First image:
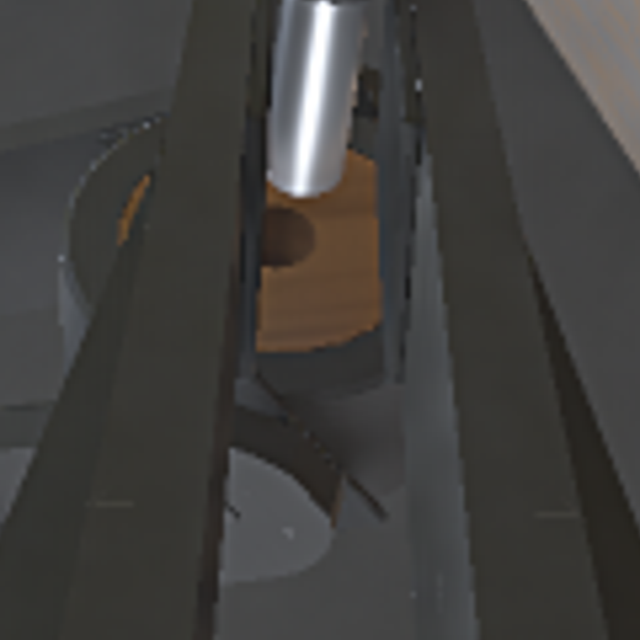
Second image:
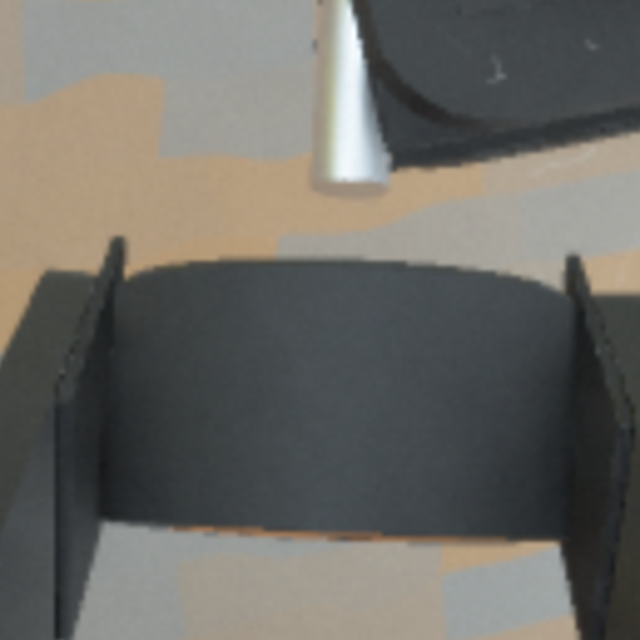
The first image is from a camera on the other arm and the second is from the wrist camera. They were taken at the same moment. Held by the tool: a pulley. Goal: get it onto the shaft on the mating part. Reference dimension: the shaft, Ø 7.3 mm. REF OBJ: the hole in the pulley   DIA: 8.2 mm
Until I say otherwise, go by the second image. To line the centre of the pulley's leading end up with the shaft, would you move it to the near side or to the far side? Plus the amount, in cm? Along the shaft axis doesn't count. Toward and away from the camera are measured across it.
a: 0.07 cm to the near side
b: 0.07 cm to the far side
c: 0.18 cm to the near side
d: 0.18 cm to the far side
d
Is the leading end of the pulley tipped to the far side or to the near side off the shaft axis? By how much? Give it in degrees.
Near side, 2.0°
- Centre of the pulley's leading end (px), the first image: (274, 236)
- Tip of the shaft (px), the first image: (303, 166)
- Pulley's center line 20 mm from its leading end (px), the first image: (264, 359)
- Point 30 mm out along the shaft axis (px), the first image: (275, 358)
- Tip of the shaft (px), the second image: (349, 188)
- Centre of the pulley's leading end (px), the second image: (344, 298)
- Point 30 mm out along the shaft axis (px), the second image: (334, 511)
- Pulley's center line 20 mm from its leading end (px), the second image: (333, 518)
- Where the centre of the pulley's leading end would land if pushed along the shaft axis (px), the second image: (349, 183)
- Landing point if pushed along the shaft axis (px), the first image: (283, 161)
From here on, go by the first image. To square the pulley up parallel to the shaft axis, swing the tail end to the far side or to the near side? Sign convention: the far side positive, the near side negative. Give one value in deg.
0.2
